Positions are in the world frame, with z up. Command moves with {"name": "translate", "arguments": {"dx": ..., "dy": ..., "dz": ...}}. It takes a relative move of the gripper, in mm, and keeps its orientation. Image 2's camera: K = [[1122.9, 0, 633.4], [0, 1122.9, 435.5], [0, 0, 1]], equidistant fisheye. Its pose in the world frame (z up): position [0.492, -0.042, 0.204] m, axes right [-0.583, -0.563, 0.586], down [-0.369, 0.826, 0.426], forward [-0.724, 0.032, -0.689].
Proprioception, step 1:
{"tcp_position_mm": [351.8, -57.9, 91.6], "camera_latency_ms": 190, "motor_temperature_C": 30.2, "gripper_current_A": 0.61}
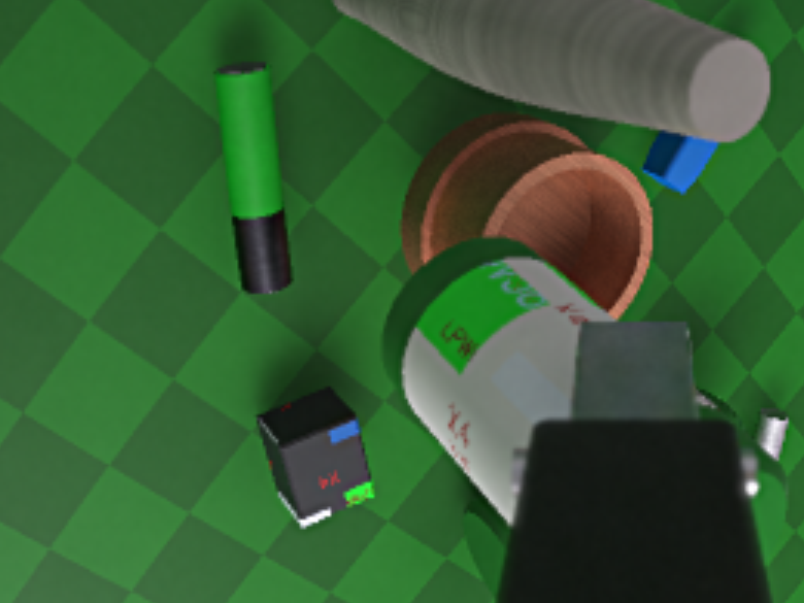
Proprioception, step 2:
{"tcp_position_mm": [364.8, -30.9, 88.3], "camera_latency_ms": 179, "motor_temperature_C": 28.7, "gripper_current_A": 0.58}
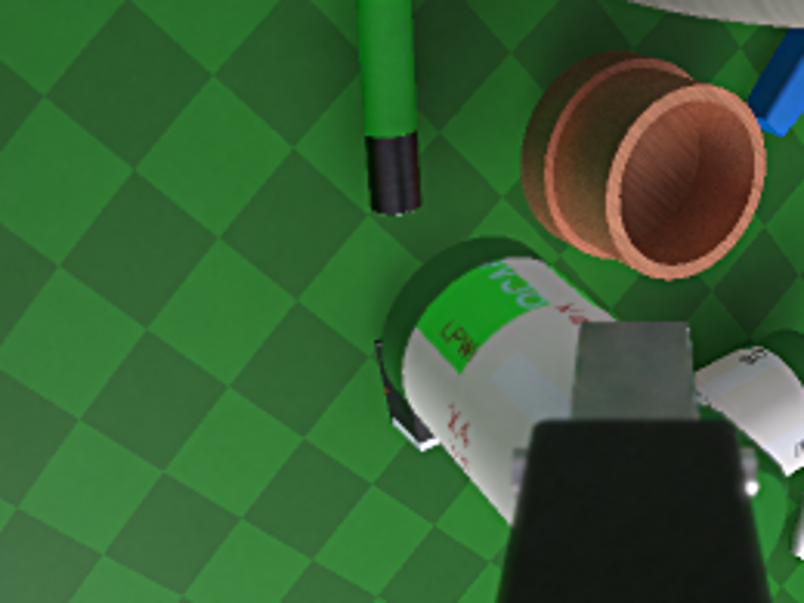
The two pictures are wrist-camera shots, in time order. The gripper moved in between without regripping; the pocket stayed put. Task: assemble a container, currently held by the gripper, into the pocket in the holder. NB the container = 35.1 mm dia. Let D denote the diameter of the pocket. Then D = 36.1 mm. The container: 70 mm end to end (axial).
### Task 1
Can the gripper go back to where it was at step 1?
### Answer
{"name": "translate", "arguments": {"dx": -13.0, "dy": -27.0, "dz": 3.3}}
